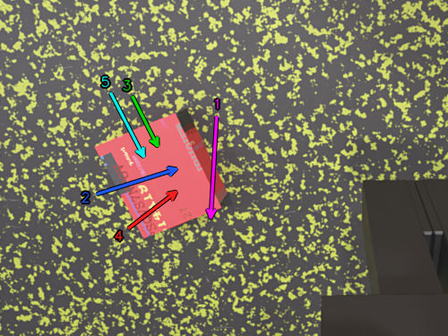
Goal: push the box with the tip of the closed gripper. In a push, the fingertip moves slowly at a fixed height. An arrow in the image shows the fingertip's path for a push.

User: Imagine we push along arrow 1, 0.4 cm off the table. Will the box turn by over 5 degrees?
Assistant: Yes.
